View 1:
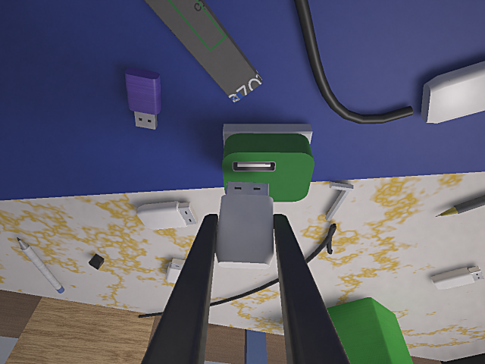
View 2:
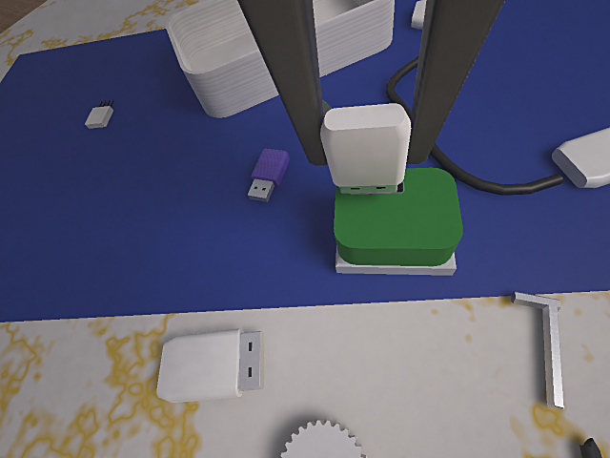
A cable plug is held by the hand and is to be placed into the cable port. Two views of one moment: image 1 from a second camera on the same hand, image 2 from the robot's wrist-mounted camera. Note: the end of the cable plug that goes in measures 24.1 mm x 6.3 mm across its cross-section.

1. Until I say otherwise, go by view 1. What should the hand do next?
Tilt the cable plug's rear end 9° nearer to the camera, pivoting on its tip. Shift the cable plug 3 mm to the right and 6 mm nearer to the camera. Then push it straight in.
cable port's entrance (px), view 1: [253, 166]
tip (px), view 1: [247, 185]
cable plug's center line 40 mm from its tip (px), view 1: [244, 252]
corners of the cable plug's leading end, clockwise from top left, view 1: [226, 181], [269, 182], [268, 189], [227, 187]
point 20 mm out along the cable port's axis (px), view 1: [254, 191]
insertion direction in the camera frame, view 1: [0.02, -0.70, 0.71]
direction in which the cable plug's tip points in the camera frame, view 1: [0.05, -0.80, 0.59]
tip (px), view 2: [368, 186]
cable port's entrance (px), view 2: [376, 187]
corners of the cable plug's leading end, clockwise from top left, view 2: [341, 180], [396, 178], [397, 192], [340, 193]
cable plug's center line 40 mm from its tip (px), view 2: [364, 130]
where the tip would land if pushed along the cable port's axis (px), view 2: [368, 198]
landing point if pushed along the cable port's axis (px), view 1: [248, 174]
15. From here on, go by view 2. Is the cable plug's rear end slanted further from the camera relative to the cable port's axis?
no
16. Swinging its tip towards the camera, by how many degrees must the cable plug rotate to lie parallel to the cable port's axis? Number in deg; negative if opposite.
9
